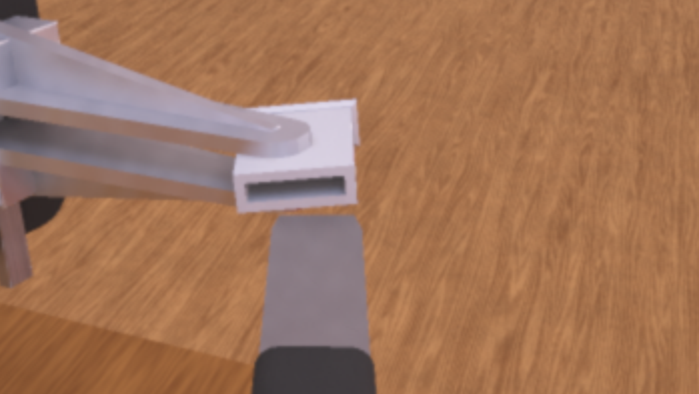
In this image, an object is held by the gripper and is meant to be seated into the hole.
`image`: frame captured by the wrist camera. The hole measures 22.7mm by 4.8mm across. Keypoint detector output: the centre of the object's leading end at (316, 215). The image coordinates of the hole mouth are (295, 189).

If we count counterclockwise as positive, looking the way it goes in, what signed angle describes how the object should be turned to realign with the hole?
5°
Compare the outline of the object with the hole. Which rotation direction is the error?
Clockwise
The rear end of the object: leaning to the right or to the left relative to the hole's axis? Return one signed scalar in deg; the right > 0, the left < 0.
0
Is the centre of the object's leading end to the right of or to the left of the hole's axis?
Right
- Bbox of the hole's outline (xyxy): [244, 175, 346, 203]
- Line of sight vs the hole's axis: 22°
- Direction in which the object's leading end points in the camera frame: [0.03, -0.42, 0.91]
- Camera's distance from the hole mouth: 27.2 cm
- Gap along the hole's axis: 12.4 mm
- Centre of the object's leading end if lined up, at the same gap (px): (294, 211)
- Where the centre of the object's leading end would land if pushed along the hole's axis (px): (317, 193)
